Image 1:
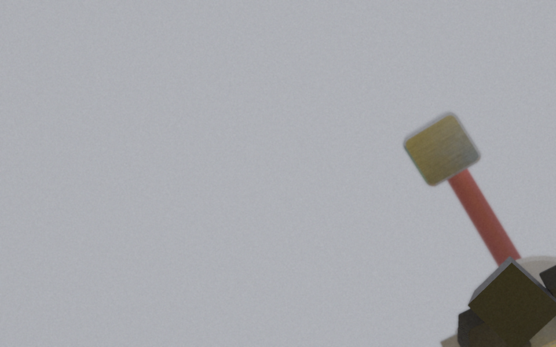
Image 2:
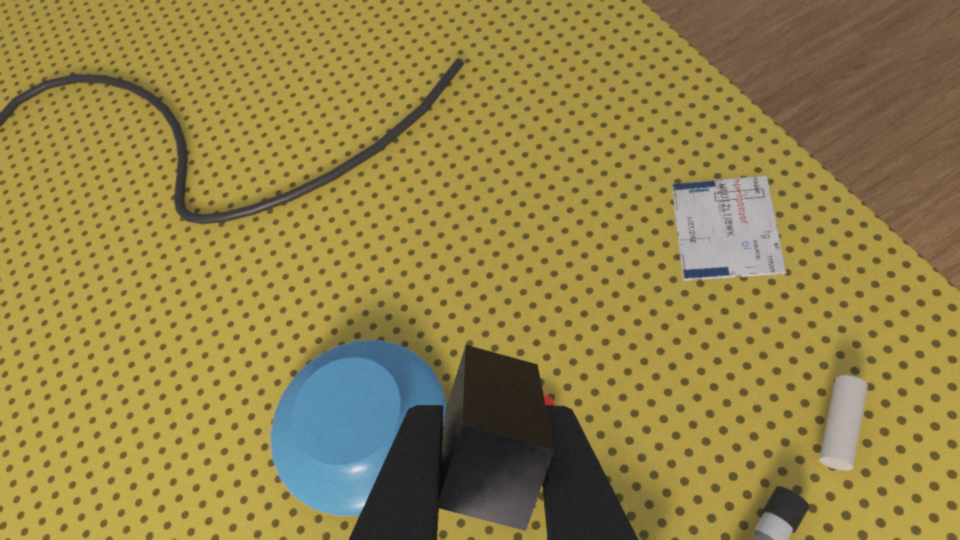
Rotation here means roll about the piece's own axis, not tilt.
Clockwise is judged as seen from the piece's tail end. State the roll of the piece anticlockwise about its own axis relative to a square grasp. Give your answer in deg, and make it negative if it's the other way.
-16.1
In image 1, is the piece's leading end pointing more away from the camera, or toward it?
Toward
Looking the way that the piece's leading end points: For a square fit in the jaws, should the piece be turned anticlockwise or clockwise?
Anticlockwise
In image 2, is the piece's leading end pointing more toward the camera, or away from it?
Away
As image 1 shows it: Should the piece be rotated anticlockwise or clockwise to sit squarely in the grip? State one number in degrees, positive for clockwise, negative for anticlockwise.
16.1
